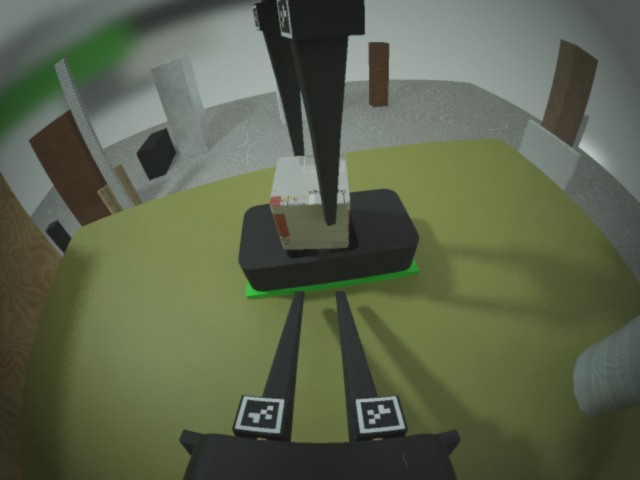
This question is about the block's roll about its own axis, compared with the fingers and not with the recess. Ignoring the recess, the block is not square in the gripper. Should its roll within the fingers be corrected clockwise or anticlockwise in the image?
Anticlockwise
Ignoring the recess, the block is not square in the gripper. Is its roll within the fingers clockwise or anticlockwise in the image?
Clockwise
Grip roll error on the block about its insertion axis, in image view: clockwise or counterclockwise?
clockwise
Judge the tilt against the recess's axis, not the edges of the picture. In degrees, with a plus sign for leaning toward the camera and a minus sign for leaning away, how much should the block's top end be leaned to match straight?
-8°
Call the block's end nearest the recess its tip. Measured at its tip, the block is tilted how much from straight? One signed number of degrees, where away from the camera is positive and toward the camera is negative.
+8°
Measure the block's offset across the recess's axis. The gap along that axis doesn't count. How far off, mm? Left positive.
2.5 mm
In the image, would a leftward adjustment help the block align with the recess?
No
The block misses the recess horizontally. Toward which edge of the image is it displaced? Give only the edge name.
left
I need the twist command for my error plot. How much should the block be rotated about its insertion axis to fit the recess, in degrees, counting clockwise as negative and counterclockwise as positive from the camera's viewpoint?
8°
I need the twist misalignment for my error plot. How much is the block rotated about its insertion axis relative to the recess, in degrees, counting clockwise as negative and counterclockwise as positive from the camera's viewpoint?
-8°
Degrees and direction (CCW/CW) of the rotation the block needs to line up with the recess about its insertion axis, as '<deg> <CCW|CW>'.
8 CCW
